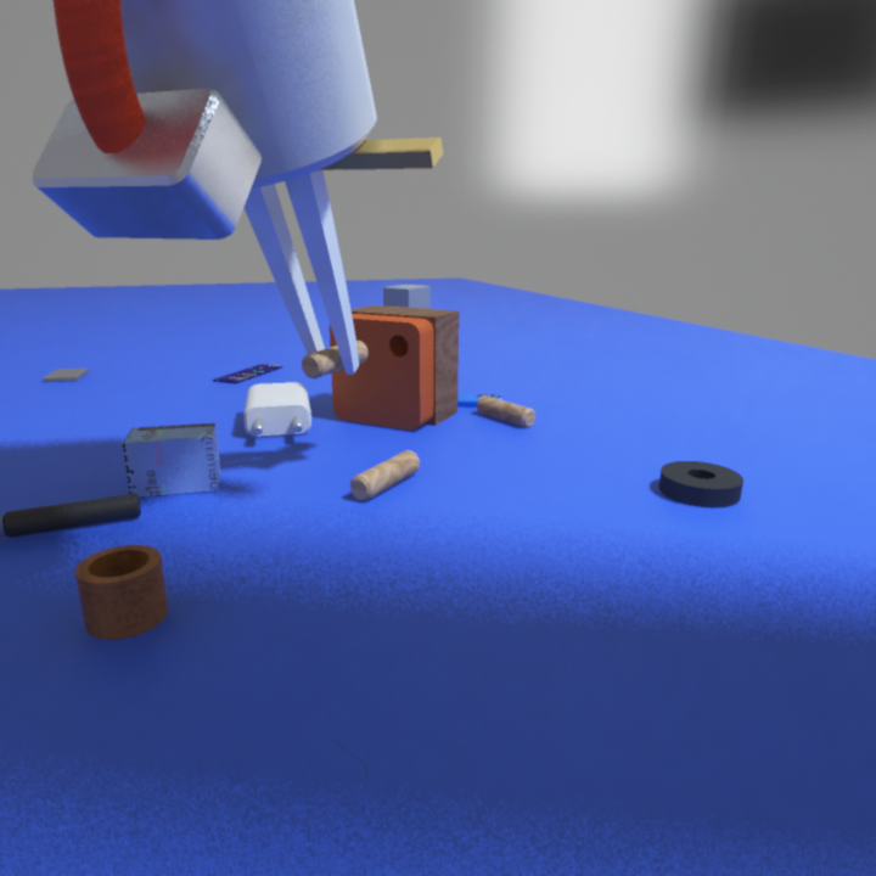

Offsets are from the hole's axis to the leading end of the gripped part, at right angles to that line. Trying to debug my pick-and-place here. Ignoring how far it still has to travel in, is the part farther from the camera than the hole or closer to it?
Closer
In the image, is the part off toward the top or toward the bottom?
Top
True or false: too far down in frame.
False
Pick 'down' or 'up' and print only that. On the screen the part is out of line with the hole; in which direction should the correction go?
down
